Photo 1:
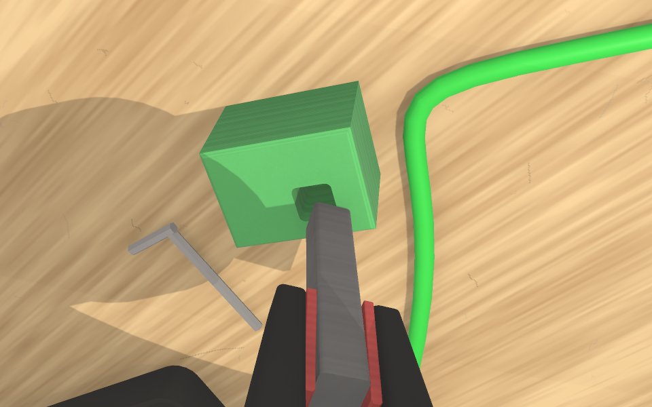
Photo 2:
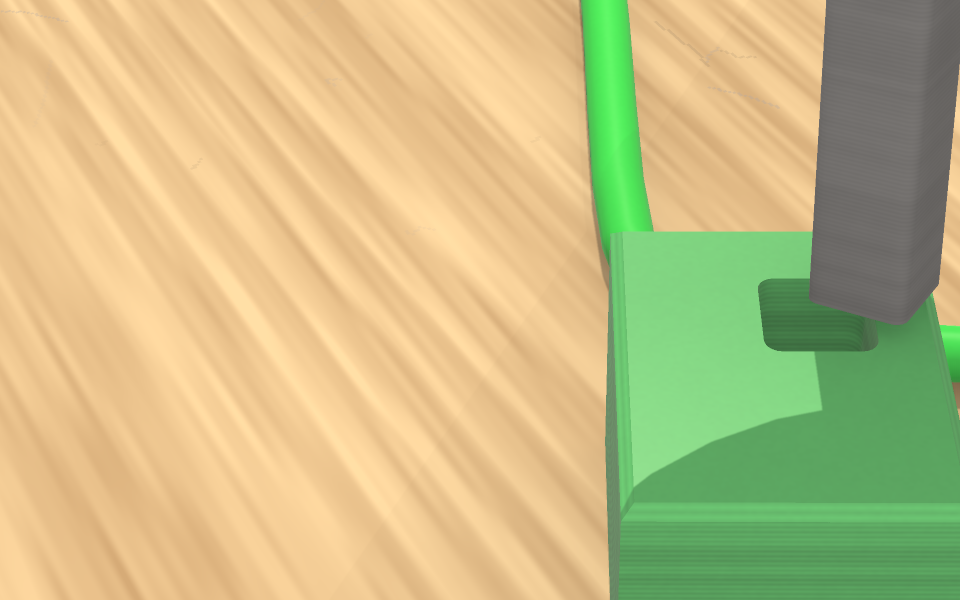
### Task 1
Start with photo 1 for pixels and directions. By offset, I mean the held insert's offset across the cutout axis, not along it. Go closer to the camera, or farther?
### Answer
Closer.
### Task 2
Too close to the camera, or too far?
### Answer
Too far.
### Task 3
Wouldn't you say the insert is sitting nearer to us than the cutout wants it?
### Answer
No
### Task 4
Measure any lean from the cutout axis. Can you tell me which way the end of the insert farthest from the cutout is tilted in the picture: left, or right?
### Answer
Right
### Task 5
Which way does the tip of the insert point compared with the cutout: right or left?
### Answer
Left
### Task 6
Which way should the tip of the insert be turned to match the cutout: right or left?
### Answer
Right
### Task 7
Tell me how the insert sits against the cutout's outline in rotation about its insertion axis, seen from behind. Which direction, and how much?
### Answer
Clockwise, 30.3 degrees
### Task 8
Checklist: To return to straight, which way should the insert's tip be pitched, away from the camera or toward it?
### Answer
The tip should be pitched 4.2° toward the camera.
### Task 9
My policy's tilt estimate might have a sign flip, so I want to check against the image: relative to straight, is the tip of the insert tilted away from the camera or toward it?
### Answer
The tip is tilted away from the camera.
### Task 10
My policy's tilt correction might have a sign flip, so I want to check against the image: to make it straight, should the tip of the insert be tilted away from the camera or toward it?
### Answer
The tip should be tilted toward the camera.
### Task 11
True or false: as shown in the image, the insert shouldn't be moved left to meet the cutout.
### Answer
False
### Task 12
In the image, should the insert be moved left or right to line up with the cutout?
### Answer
Left
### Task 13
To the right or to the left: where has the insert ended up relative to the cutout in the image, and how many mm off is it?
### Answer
To the right, 4.7 mm
